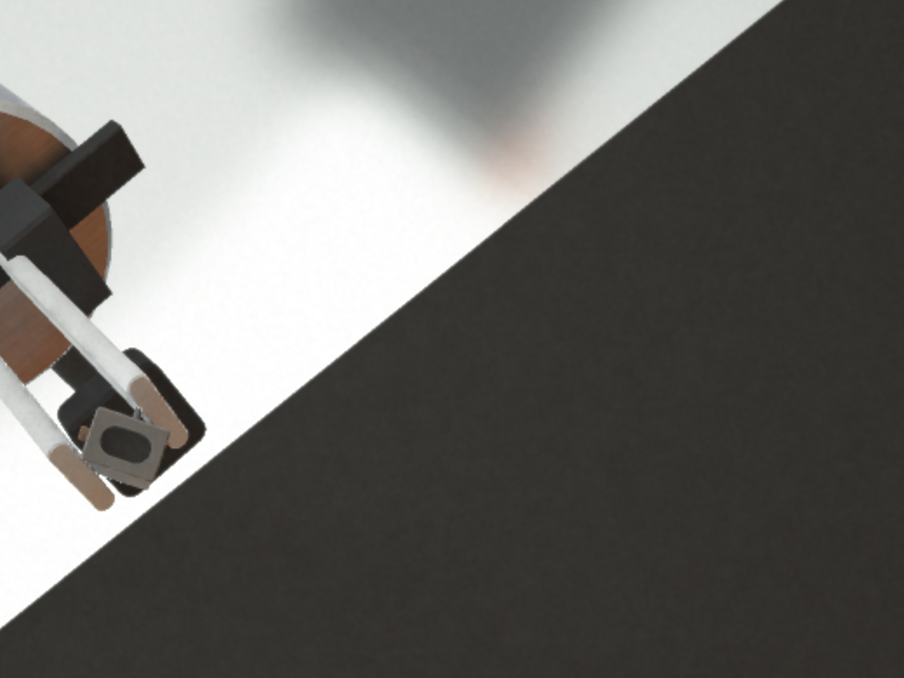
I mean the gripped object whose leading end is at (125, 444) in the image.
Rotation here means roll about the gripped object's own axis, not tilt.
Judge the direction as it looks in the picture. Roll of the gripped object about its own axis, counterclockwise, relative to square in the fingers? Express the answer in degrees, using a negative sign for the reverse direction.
30
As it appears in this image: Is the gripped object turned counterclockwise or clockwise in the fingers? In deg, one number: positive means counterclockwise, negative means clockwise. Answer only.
30
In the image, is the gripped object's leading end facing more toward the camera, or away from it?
toward
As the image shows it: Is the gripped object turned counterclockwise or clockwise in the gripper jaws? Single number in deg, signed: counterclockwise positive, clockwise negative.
30
